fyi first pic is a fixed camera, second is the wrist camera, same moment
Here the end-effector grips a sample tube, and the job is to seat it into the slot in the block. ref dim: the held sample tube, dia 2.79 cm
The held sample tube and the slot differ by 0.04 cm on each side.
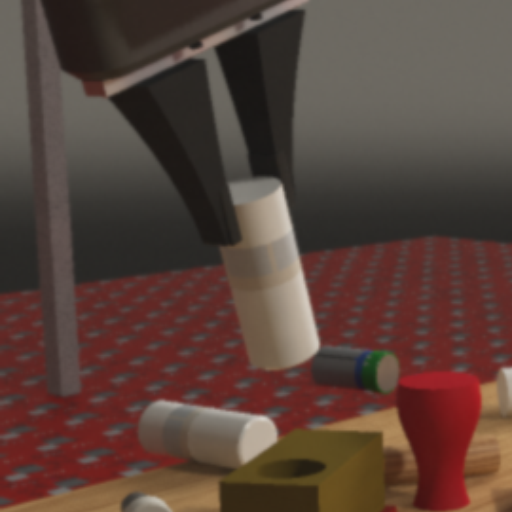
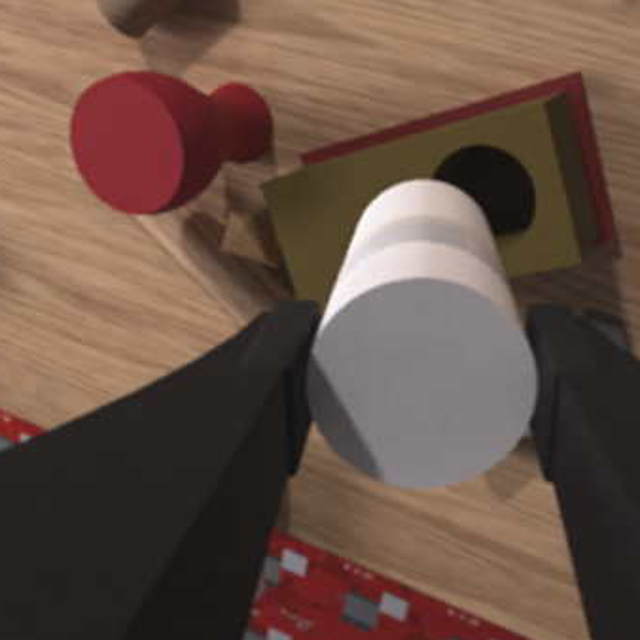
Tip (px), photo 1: (284, 354)
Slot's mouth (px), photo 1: (290, 468)
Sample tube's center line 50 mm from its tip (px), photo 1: (256, 241)
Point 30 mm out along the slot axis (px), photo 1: (287, 396)
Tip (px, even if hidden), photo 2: (423, 247)
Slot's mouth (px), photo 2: (480, 200)
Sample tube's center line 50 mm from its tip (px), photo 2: (422, 329)
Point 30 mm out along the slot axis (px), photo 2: (446, 227)
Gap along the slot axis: 47.7 mm
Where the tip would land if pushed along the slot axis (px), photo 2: (482, 201)
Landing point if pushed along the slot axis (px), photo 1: (289, 468)

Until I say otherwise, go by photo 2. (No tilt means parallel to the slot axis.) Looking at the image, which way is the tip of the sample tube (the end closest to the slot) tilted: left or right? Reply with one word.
left

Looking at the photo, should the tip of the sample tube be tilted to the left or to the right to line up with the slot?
To the right.

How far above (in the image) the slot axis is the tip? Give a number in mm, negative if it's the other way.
-0.1

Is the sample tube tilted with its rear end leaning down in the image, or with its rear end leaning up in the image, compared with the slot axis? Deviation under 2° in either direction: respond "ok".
ok

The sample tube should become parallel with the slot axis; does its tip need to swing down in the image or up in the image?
Up

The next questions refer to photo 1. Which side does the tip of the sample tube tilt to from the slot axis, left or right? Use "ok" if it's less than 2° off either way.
Right

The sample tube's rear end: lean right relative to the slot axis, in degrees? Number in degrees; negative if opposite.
-10
